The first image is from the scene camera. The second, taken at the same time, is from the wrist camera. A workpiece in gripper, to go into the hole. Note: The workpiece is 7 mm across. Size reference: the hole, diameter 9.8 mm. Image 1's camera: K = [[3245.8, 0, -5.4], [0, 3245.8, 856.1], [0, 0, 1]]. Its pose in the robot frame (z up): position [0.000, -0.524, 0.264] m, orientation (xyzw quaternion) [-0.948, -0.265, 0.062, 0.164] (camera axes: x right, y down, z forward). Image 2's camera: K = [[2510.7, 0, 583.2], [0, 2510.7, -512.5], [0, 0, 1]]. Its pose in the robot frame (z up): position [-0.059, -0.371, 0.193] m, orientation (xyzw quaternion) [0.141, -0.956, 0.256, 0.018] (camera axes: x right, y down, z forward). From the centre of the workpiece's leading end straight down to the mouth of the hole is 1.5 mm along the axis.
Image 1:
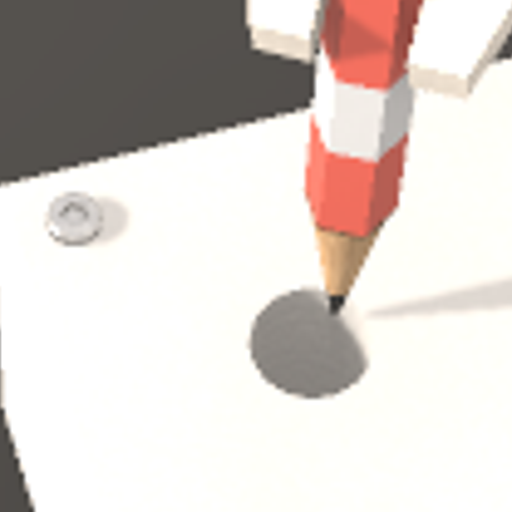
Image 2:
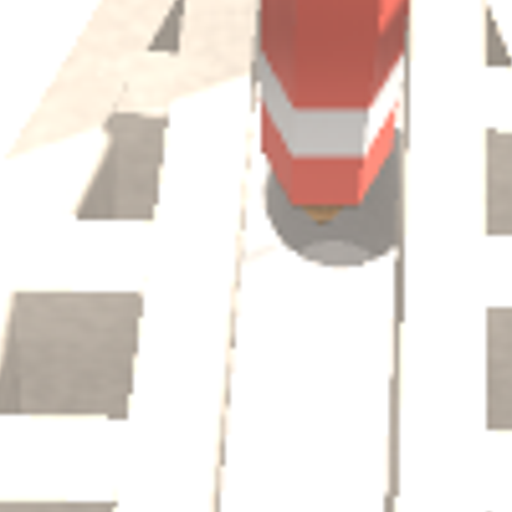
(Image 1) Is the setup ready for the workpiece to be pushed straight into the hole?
Not yet. Shift the workpiece 1.5 mm left and 2.2 mm toward the camera. Then guide it straight in.
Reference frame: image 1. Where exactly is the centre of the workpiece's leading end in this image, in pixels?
(335, 310)
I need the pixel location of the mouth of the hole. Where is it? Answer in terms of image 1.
(311, 343)
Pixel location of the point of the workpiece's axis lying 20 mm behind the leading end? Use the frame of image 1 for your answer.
(354, 172)
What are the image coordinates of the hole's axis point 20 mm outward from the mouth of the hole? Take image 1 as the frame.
(328, 207)
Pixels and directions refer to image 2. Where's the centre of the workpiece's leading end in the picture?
(321, 219)
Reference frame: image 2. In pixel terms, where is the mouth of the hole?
(343, 185)
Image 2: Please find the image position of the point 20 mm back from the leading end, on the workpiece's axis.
(327, 131)
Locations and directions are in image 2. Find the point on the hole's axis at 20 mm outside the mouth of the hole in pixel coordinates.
(351, 94)
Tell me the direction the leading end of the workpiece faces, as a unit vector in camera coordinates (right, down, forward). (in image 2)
[-0.11, 0.49, 0.87]
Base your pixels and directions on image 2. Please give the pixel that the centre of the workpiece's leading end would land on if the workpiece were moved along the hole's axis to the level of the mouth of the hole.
(321, 225)
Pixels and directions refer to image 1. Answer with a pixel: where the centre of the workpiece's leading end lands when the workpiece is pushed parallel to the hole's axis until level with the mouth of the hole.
(333, 320)
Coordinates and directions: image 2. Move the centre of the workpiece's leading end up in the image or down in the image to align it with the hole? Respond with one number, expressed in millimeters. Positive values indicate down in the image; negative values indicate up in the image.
-2.4
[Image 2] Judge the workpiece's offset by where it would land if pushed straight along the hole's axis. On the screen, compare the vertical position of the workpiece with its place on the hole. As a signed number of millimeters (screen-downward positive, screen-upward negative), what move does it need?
-2.4 mm
